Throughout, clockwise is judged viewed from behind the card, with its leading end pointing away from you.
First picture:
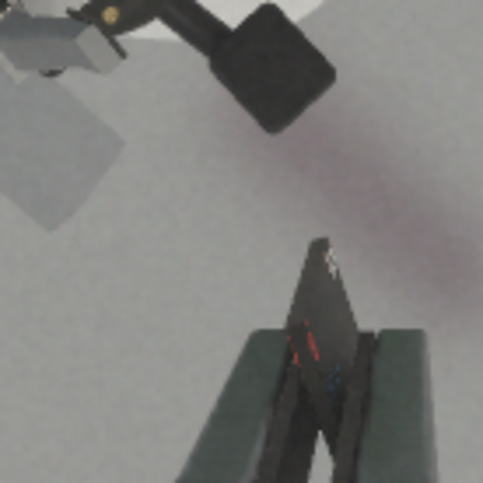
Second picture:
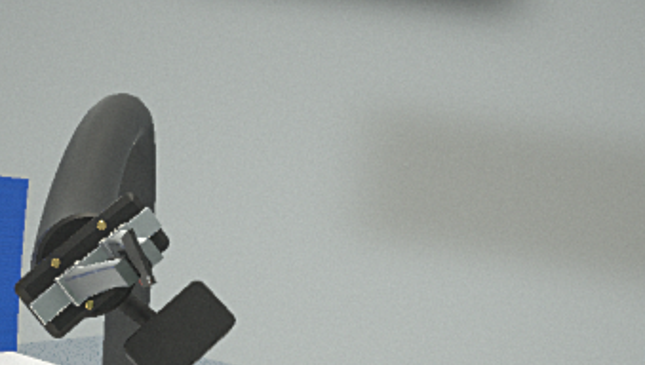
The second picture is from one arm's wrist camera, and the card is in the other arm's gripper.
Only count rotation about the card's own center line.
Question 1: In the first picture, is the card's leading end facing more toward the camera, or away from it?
Away
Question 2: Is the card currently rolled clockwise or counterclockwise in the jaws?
Counterclockwise
